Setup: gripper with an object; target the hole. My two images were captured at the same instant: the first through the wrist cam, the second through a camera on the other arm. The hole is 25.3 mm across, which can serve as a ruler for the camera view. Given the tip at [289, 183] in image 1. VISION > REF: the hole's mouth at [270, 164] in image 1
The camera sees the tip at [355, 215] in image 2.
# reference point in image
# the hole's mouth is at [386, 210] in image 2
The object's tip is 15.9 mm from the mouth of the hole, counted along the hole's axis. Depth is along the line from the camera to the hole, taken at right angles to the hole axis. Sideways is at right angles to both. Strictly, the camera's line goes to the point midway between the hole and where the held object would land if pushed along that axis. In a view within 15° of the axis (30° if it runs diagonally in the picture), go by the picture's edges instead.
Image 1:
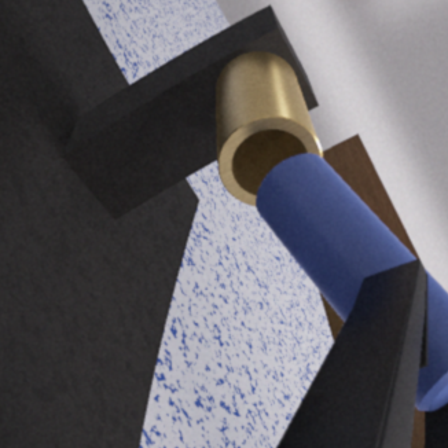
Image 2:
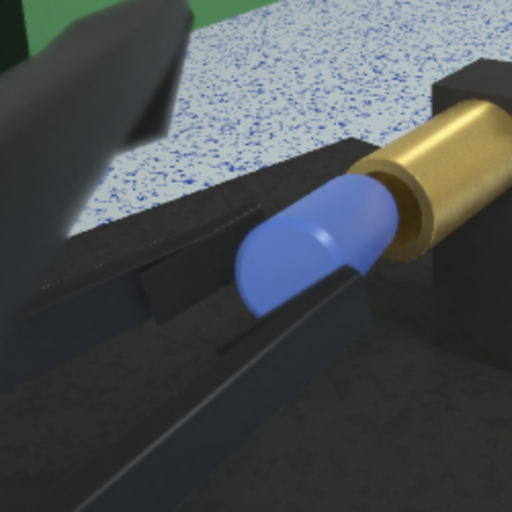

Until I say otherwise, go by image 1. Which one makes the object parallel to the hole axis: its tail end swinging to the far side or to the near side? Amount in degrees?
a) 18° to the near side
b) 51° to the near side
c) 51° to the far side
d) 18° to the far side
a
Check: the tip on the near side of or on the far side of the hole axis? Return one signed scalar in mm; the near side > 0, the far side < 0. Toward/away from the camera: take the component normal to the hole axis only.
1
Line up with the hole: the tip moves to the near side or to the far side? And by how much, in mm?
far side, 1 mm
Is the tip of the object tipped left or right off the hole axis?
left
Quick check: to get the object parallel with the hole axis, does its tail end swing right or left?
left
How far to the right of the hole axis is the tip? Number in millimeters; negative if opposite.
4
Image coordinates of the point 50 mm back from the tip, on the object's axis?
[393, 304]
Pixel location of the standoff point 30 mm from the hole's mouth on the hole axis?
[281, 218]
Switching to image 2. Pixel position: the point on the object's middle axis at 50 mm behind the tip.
[316, 250]
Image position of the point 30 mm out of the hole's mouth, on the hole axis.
[328, 249]
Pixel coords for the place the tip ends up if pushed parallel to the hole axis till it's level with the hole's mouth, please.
[385, 196]
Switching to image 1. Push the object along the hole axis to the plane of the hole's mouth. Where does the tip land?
[282, 157]
